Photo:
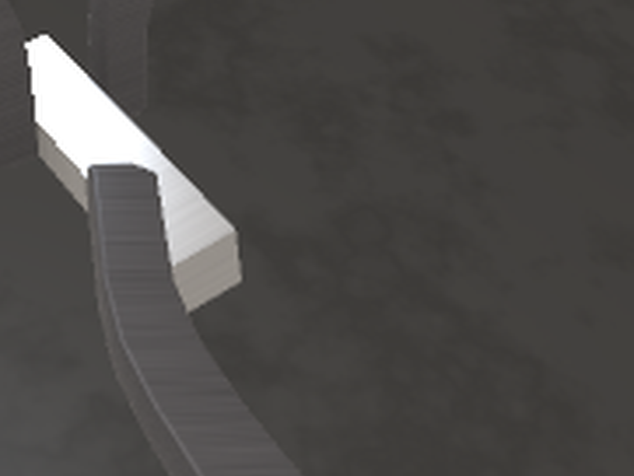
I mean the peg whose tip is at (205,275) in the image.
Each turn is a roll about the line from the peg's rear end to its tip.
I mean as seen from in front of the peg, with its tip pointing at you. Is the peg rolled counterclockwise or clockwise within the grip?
Counterclockwise

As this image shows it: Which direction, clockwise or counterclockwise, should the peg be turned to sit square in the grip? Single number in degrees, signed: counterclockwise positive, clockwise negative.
-8

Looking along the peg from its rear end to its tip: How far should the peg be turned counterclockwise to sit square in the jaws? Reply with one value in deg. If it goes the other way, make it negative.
8

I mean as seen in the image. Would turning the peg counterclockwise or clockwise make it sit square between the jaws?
Clockwise
